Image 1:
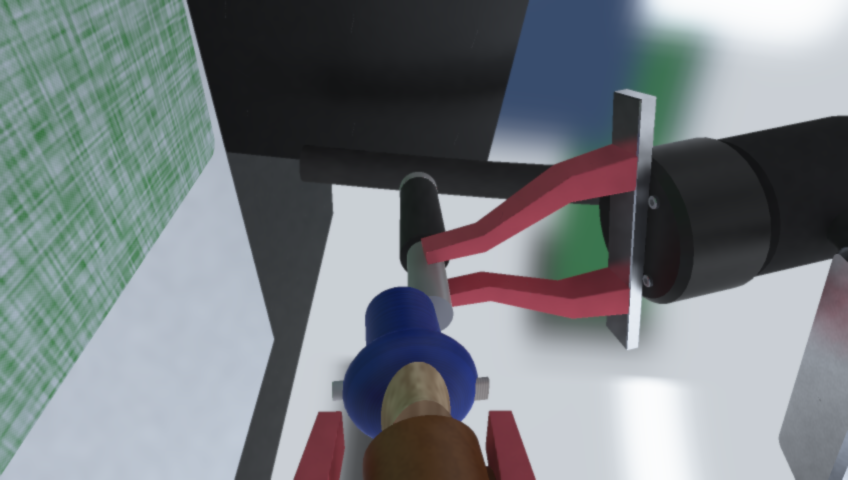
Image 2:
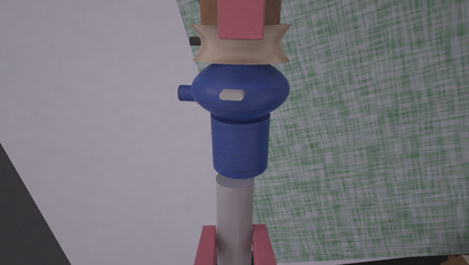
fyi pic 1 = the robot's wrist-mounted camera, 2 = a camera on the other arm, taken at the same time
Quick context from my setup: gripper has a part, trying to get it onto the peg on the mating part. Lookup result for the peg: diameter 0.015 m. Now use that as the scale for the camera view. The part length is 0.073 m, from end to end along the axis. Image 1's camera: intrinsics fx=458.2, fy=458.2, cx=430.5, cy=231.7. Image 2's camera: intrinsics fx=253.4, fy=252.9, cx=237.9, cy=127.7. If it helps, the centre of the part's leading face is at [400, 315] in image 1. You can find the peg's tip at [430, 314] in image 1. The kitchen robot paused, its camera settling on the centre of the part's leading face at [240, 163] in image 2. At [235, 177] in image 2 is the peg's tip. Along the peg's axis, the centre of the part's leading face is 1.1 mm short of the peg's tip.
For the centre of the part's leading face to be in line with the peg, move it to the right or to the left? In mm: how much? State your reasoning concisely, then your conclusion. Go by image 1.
Leading end at [400, 315], peg at [430, 314]
Gap along the axis ≈ 1.1 mm
Pushed straight on, it lands at [400, 313]
Its miss has a component of 30.6 px to the left
Scale that way ≈ 3.01 px/mm
Offset = 30.6 / 3.01 = 10.2 mm
Answer: right, 10.2 mm
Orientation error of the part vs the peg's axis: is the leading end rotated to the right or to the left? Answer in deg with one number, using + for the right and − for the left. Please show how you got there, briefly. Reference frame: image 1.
Leading end at [400, 315]
50 mm back along its center line: [419, 442]
If it were straight, that would be at [400, 443]
The difference has a component of 19.6 px to the right
At about 4.35 px/mm, that's 19.6 / 4.35 = 4.5 mm
Its back end leans asin(4.5 / 50) = 5° that way, so its leading end points to the left
Answer: -5
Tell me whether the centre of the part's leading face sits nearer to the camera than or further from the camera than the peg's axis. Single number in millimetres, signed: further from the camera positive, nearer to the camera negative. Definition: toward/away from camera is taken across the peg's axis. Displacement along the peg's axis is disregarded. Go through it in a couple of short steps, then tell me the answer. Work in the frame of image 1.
Image 1: leading end at [400, 315], peg at [430, 314]
Image 2: leading end at [240, 163], peg at [235, 177]
Let g be the gap along the axis, d the offset away from image 1's camera, and s the offset to the right in image 1
s ≈ -10.1 mm
In image 1 it looks -0.7 mm out along the axis: 0.58 g + 0.82 d + 0.05 s = -0.7
In image 2 it looks 6.0 mm out along the axis: 0.87 g + 0.05 d - 0.5 s = 6.0
Solving: g = 1.2 mm, d = -1.1 mm
Answer: -1.1
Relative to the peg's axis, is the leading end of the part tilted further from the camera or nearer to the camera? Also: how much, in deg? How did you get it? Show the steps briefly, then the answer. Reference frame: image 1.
If it were straight, the part would be seen about 35° from end-on
It's seen about 36° from end-on
Its back end leans 36 - 35 = 1° further from the camera, so its leading end points nearer to the camera
Answer: nearer, 1°
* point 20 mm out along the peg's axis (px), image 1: [435, 354]
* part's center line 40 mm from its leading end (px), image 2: [240, 68]
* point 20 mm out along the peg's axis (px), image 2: [235, 129]
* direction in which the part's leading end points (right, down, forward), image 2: [0.00, 0.91, 0.41]
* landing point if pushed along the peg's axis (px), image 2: [240, 165]
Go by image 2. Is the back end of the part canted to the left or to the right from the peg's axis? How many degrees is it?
left, 1°
